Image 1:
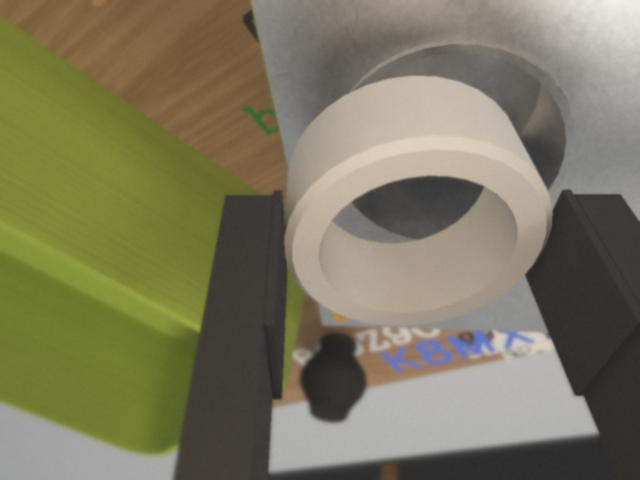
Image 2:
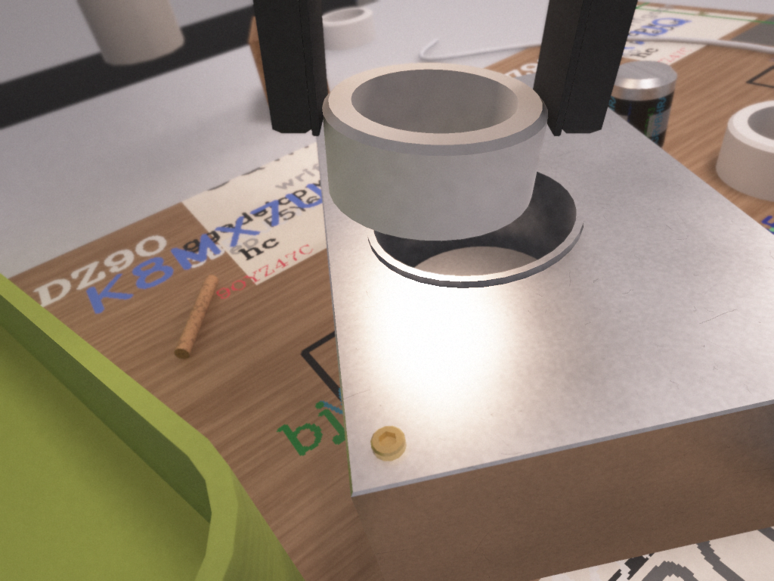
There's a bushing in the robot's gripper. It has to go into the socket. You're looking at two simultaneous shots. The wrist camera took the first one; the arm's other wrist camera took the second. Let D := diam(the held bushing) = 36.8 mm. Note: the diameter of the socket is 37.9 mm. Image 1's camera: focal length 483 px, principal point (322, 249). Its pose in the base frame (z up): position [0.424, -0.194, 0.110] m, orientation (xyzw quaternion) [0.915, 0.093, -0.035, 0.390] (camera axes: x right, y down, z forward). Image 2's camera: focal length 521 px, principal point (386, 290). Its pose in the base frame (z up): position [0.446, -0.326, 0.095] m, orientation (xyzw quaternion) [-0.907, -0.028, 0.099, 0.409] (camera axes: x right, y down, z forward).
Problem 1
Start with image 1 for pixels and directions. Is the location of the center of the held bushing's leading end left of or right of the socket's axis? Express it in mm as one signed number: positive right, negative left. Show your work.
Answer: Leading end at (401, 184), socket at (444, 162)
Gap along the axis ≈ 7.5 mm
Pushed straight in, it lands at (402, 157)
Its miss has a component of 42.0 px left
Scale that way ≈ 5.96 px/mm
Offset = 42.0 / 5.96 = 7.0 mm
Final answer: -7.0

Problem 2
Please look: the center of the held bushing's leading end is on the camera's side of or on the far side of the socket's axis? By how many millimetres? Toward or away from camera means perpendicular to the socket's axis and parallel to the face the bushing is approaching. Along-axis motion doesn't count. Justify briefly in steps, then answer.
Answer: Image 1: leading end at (401, 184), socket at (444, 162)
Image 2: leading end at (429, 181), socket at (471, 212)
Let g be the gap along the axis, d the offset away from image 1's camera, and s the offset to the right in image 1
s ≈ -7.0 mm
In image 1 it looks 2.7 mm out along the axis: 0.58 g + 0.81 d + 0.06 s = 2.7
In image 2 it looks 6.1 mm out along the axis: 0.84 g - 0.53 d + 0.14 s = 6.1
Solving: g = 7.5 mm, d = -1.5 mm
Final answer: 1.5 mm to the camera's side

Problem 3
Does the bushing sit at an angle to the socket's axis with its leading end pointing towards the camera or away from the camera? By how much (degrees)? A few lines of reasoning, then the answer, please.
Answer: If it were straight, the bushing would be seen about 38° from end-on
It's seen about 40° from end-on
Its back end leans 40 - 38 = 2° away from the camera, so its leading end points towards the camera
Final answer: 2° towards

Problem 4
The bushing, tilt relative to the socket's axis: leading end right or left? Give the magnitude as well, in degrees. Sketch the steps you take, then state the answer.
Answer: Leading end at (401, 184)
10 mm back along its center line: (410, 226)
If it were straight, that would be at (400, 226)
The difference has a component of 10.6 px right
At about 6.9 px/mm, that's 10.6 / 6.9 = 1.5 mm
Its back end leans asin(1.5 / 10) = 9° that way, so its leading end points left
Final answer: 9° left

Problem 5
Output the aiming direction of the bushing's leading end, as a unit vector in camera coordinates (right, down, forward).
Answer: [-0.02, -0.72, 0.69]

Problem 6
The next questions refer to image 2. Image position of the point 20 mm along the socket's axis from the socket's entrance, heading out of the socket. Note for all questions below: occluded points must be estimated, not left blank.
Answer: (464, 110)

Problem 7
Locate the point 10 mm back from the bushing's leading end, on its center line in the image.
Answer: (432, 129)

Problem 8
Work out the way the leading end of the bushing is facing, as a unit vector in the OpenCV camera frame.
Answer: [0.00, 0.75, 0.66]

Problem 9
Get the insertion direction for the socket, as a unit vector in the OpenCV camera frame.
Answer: [0.16, 0.75, 0.65]

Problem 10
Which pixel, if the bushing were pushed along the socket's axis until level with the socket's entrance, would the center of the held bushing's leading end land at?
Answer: (433, 216)
